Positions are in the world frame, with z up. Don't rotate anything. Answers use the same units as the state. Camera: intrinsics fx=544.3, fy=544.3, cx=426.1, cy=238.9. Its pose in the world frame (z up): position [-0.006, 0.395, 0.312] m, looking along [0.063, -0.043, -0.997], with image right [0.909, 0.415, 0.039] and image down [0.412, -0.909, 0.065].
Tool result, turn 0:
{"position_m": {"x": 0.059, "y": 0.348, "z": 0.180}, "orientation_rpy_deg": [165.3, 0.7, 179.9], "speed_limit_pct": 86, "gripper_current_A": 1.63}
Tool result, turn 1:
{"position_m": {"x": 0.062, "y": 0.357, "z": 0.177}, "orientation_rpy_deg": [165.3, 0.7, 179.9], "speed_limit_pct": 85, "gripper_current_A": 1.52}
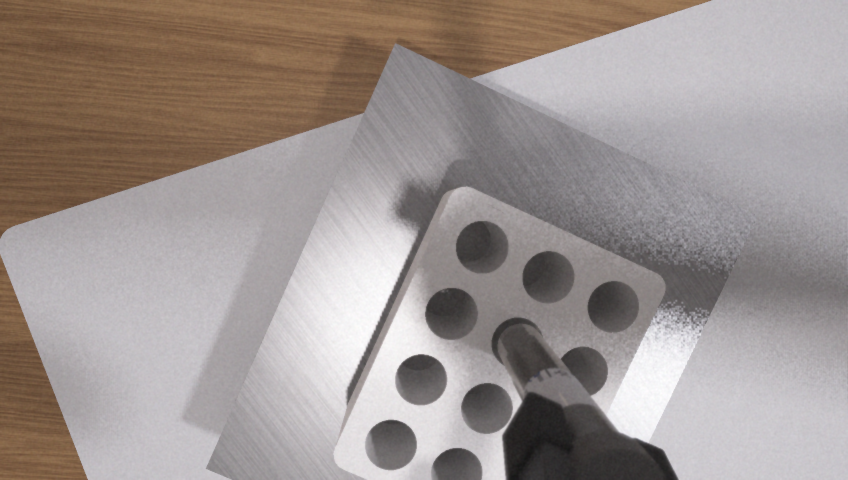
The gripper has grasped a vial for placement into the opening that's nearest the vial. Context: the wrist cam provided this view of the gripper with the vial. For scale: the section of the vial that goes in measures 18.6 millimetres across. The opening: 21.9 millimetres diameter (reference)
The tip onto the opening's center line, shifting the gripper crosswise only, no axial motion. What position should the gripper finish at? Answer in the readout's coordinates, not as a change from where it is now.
{"x": 0.062, "y": 0.357, "z": 0.177}
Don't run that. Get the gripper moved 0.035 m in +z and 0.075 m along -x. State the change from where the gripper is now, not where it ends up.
{"x": -0.075, "y": 0.000, "z": 0.035}
